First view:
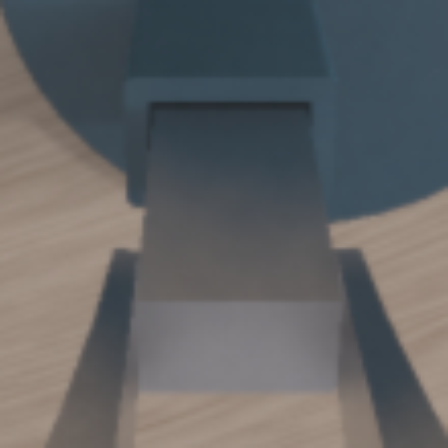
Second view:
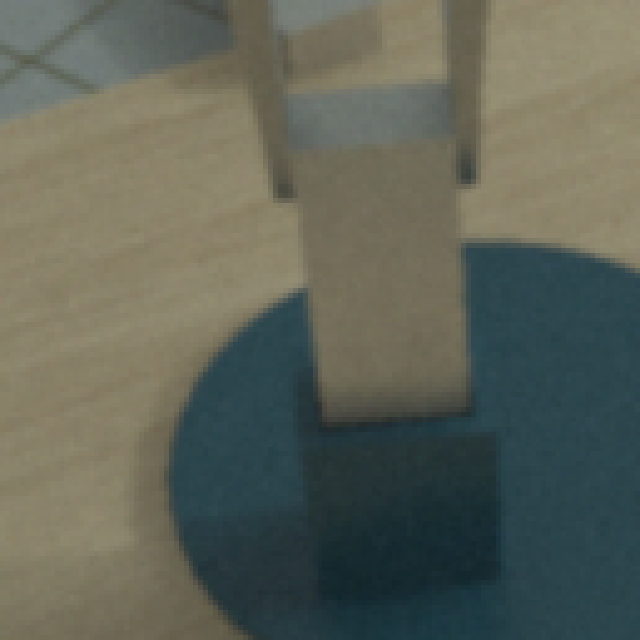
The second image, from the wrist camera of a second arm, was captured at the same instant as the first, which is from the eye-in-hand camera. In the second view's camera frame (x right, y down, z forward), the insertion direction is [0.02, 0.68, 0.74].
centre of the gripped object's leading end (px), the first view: (230,145)
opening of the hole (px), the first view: (229,144)
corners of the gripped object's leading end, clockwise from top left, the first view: (153,107), (306,106), (304,182), (155,183)
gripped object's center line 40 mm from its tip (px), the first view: (236,309)
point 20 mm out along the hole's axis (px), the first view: (233,216)
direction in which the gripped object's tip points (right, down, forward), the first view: [0.00, -0.30, 0.95]
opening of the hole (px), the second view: (394,390)
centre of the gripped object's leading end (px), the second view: (394,390)
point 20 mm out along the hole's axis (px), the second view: (385,282)
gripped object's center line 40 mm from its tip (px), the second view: (373,162)
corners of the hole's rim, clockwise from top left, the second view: (315,366), (466,351), (475,415), (320,430)
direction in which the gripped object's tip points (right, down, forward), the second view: [0.02, 0.68, 0.74]
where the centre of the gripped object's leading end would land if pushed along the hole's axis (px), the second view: (394,391)
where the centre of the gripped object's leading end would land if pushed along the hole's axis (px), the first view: (230,145)
